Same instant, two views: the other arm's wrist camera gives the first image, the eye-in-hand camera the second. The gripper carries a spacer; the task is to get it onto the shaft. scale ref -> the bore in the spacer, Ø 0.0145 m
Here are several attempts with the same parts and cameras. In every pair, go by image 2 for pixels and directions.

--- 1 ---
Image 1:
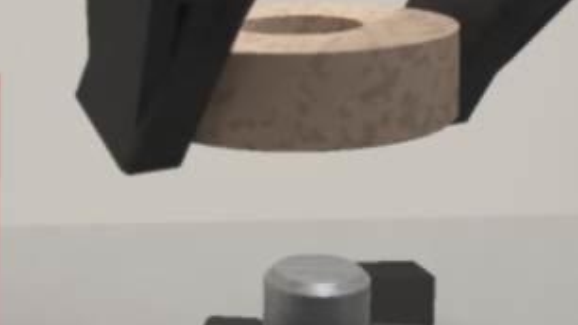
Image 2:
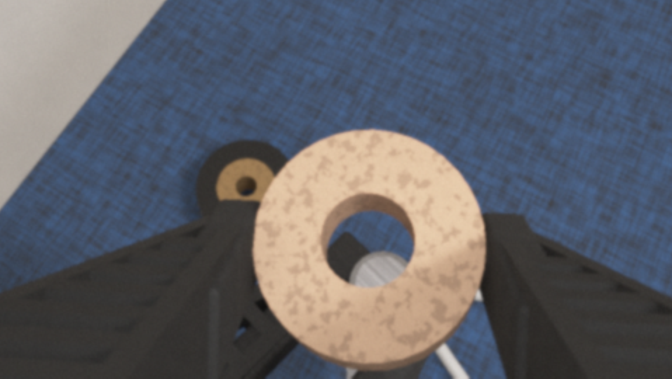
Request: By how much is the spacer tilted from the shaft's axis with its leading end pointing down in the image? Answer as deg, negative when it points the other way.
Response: 0
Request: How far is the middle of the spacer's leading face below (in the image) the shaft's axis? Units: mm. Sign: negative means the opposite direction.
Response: -1.2
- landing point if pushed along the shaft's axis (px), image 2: [369, 277]
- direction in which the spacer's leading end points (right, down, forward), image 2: [0.09, 0.47, 0.88]

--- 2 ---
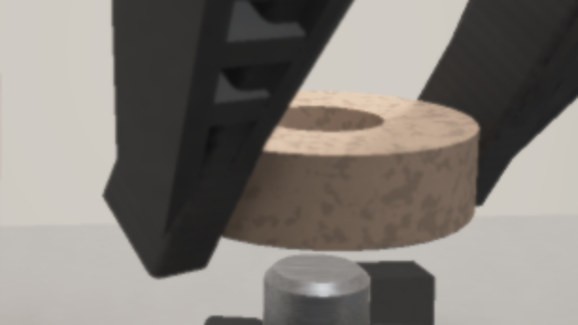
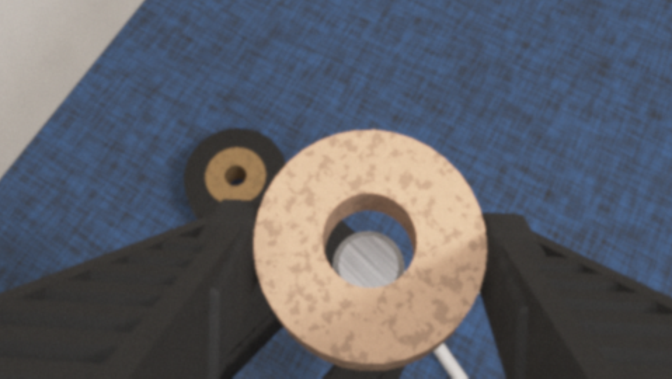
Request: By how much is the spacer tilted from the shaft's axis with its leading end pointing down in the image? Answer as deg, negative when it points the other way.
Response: 0
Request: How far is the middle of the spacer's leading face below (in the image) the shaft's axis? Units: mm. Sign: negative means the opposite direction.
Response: -0.2
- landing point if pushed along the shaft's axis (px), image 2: [368, 264]
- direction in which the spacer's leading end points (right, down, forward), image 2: [0.04, 0.47, 0.88]

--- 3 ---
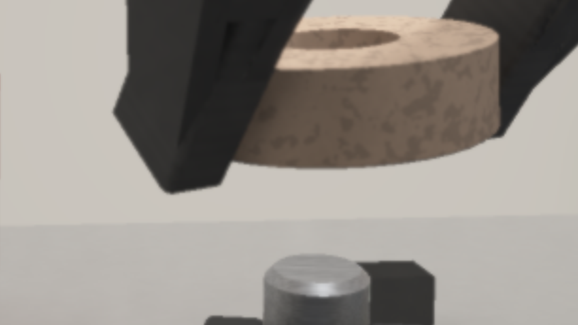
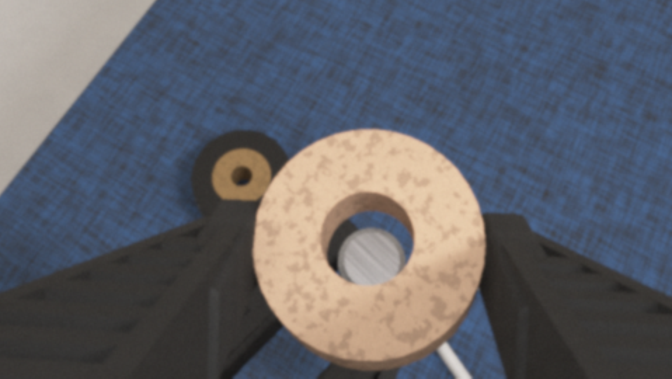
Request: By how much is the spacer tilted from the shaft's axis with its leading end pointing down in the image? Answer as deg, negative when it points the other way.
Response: 2
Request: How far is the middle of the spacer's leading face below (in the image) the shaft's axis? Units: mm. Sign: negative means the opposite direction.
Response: 2.9
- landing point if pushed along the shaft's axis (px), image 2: [370, 276]
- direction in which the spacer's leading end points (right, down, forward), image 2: [0.11, 0.49, 0.86]
